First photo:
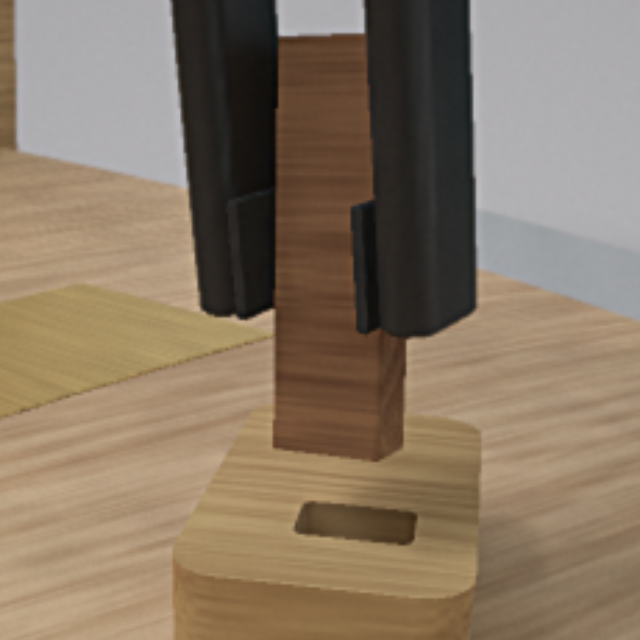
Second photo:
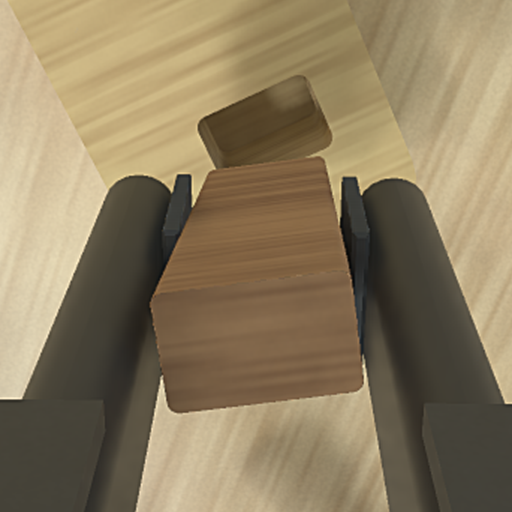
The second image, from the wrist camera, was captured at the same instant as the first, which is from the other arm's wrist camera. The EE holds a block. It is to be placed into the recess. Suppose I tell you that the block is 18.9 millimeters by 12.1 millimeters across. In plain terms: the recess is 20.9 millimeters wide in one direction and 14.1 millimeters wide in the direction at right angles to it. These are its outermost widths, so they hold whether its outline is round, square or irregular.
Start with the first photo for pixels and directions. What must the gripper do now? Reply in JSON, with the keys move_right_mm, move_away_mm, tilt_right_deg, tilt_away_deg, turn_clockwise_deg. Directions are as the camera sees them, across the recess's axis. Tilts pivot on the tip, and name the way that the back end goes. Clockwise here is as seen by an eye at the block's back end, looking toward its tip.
{"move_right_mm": 3.8, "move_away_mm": 5.7, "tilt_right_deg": 2, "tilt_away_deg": -9, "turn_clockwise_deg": -16}
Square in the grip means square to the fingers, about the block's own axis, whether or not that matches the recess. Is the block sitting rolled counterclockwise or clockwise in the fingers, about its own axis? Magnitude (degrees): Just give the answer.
counterclockwise, 8°
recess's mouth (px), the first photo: (356, 522)
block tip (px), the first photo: (338, 447)
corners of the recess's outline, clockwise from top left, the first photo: (303, 500), (418, 511), (412, 546), (291, 533)
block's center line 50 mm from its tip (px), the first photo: (345, 142)
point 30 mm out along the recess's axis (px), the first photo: (366, 359)
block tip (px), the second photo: (270, 200)
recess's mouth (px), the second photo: (265, 132)
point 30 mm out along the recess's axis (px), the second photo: (282, 184)
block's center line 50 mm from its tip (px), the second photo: (262, 291)
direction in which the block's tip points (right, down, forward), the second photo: [0.01, -0.21, 0.98]
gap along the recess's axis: 16.2 mm
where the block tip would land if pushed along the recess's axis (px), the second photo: (262, 171)
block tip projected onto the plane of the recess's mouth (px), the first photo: (333, 535)
